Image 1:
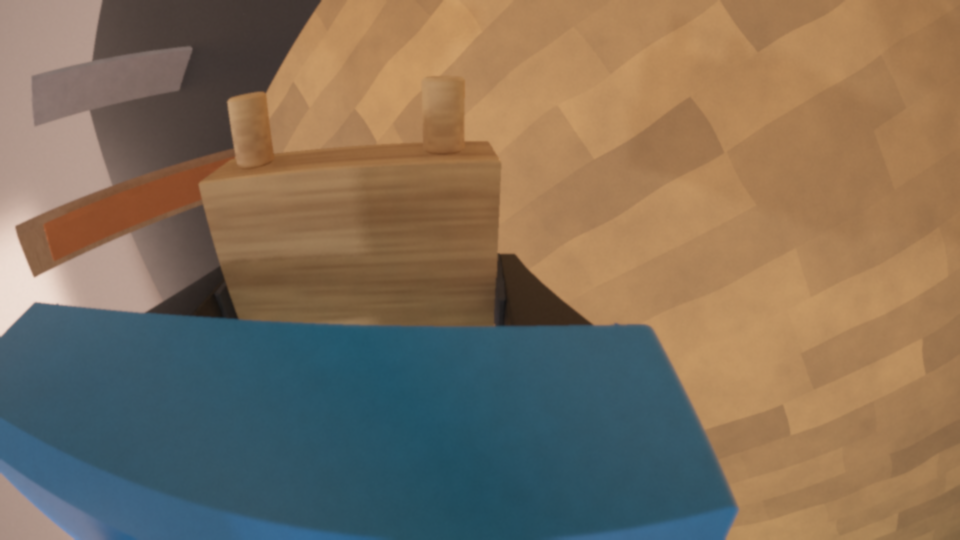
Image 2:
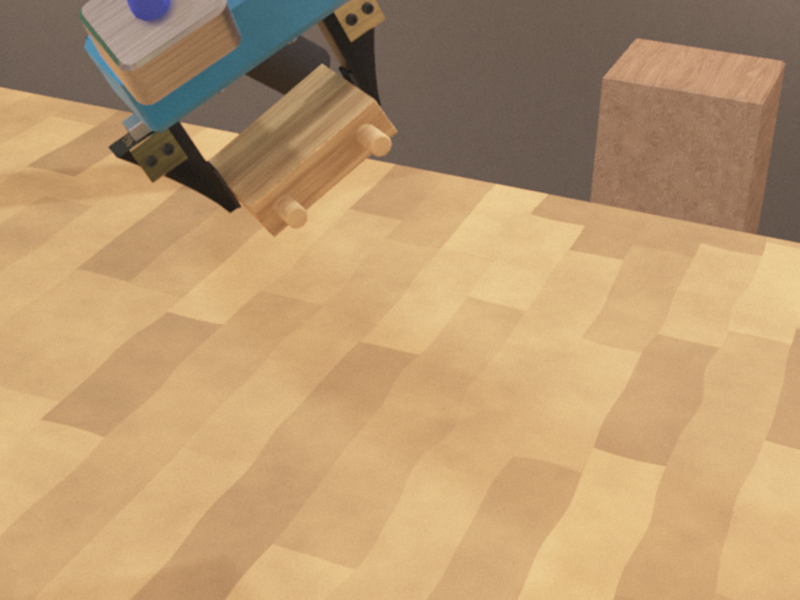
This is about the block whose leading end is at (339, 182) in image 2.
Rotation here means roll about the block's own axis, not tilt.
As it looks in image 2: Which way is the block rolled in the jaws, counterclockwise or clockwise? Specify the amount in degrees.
5.5° counterclockwise

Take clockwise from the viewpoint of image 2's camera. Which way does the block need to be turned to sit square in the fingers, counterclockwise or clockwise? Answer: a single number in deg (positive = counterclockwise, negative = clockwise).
-5.5

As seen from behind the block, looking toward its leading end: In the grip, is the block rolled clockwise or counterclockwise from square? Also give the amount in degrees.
5.5° clockwise
